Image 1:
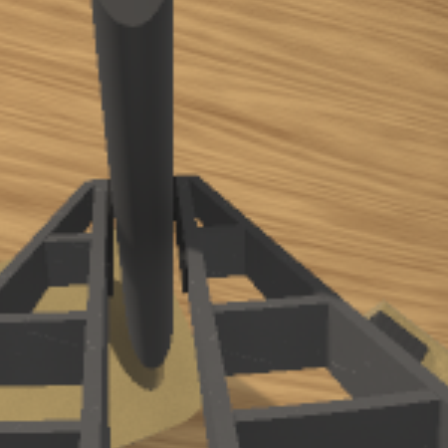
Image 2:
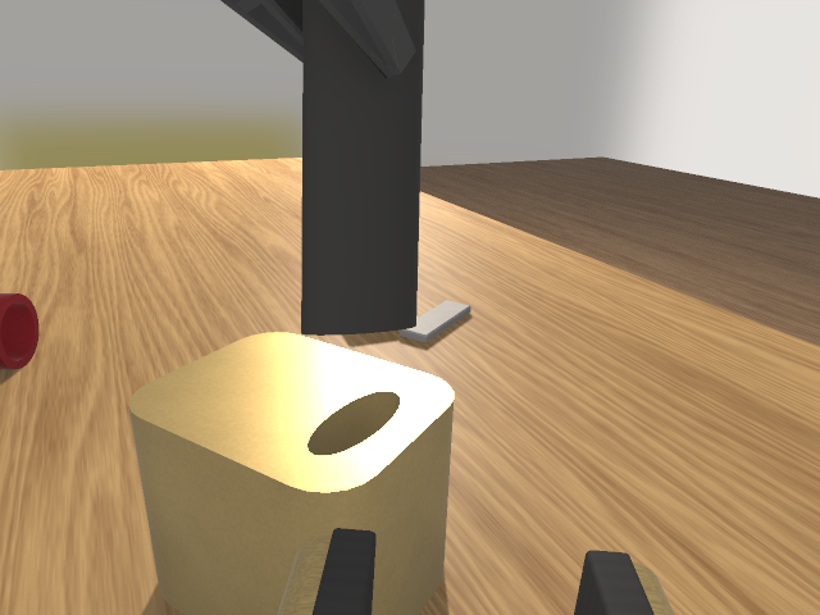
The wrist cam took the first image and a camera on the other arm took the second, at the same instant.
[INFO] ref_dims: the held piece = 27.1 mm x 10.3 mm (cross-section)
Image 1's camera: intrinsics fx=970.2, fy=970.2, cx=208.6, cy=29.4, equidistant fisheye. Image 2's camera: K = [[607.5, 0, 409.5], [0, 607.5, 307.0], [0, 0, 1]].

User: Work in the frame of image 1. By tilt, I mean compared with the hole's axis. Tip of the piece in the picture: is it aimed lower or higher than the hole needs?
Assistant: lower

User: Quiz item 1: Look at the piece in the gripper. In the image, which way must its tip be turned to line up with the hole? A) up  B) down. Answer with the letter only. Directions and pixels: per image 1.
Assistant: A

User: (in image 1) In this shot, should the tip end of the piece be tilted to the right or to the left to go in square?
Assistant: It should be tilted to the left.

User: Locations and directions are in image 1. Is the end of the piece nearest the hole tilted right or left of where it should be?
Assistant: right

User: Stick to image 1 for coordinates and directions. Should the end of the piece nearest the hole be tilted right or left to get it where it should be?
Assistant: left

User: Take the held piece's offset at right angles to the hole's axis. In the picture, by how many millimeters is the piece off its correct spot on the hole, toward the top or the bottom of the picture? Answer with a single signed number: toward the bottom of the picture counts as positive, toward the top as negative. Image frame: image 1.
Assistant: -1.4 mm

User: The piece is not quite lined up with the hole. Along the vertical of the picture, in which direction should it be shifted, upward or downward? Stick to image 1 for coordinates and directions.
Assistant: Downward

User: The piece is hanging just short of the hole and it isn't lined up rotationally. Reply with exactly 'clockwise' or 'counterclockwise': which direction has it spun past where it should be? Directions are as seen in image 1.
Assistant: clockwise

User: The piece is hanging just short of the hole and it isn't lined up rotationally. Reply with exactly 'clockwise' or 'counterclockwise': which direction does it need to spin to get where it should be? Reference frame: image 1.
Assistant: counterclockwise
